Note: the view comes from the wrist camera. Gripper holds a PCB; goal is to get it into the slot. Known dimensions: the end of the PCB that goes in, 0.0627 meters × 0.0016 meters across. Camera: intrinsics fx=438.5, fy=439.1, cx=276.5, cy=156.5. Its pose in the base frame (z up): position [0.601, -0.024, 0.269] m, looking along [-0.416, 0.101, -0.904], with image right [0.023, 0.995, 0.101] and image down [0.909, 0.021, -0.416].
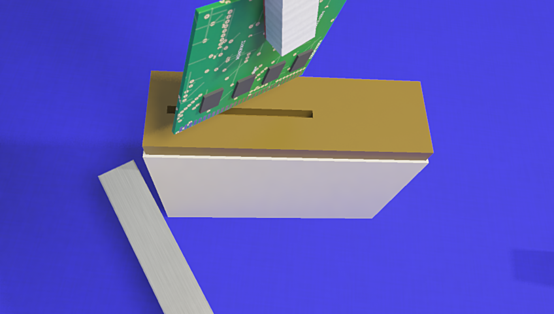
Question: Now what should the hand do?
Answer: Swing the PCB's tail end 12 degrees left, pivoting on its leading end. Twist it 35 degrees clockwise, as seen from its tail end. Move the PCB 7.7 mm away from the camera. Then guide it straight in.
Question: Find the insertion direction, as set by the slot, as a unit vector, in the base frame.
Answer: [0.00, 0.00, -1.00]
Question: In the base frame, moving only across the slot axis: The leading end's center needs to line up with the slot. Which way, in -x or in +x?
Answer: -x
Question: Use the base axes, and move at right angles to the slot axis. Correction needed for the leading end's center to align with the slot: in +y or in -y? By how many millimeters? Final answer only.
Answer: +y, 0.1 mm
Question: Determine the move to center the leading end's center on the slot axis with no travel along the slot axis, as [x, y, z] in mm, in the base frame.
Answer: [-7.7, 0.1, 0.0]
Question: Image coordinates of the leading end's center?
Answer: (242, 100)
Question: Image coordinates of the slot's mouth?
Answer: (241, 111)
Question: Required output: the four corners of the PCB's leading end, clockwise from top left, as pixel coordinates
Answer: (174, 130), (297, 73), (299, 76), (176, 133)
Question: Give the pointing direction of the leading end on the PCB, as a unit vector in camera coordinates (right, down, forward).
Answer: [-0.30, 0.42, 0.86]
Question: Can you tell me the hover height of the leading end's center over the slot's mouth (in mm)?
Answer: 21.5 mm
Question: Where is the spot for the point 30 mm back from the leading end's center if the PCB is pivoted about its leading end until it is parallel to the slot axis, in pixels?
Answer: (244, 53)
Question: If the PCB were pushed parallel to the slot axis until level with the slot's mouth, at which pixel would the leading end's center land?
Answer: (240, 127)
